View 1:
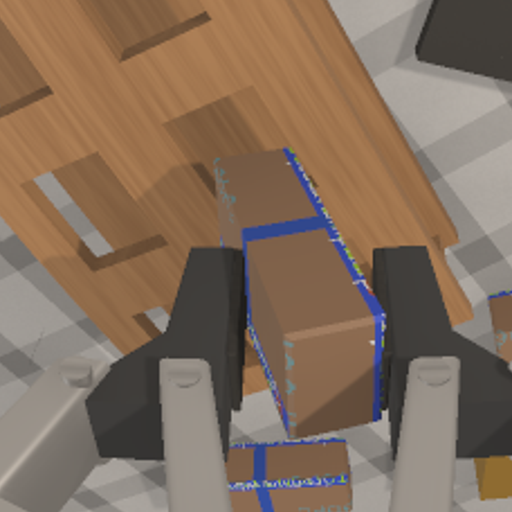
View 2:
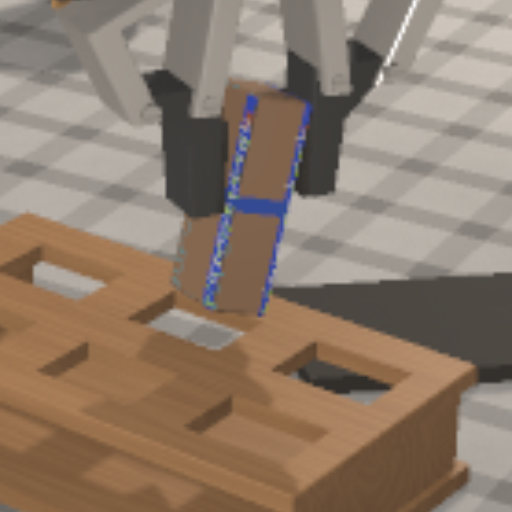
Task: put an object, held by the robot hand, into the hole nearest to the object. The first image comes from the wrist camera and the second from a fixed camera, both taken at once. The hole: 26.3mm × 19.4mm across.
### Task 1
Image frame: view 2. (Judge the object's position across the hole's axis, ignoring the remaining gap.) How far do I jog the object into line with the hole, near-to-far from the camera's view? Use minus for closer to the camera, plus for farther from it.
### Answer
+3.4 mm
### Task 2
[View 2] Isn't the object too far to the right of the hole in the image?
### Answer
Yes
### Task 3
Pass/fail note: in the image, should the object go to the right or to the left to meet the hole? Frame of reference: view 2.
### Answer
To the left
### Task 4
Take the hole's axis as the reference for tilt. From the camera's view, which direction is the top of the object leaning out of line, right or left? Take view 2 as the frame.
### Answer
Right
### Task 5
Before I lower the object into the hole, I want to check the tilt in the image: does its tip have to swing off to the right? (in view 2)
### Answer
Yes
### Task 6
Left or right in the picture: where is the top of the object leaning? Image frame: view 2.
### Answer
Right
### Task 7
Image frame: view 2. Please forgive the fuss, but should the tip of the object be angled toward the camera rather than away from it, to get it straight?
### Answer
No
